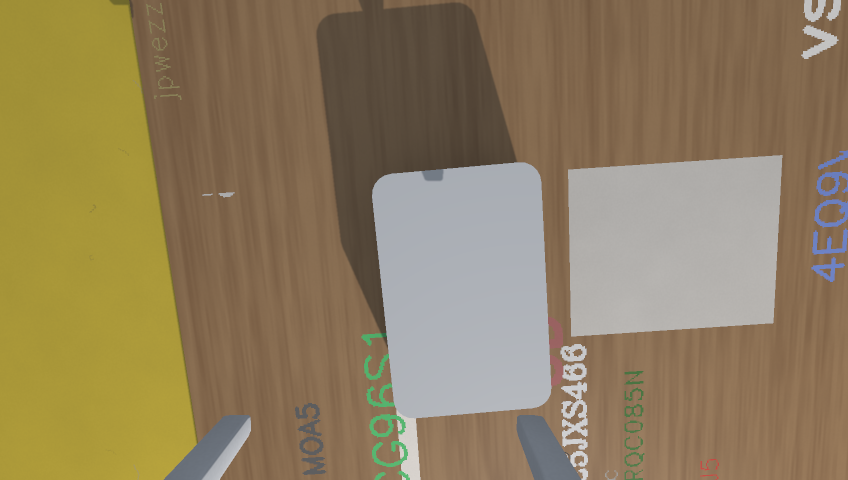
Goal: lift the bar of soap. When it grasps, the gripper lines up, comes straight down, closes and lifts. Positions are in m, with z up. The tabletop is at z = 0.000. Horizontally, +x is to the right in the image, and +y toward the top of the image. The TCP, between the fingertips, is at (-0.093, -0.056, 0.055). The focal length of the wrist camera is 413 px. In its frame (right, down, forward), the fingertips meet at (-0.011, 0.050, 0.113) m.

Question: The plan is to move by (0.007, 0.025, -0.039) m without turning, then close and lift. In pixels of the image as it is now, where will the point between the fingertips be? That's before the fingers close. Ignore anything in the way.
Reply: (413, 295)

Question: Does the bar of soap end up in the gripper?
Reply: No
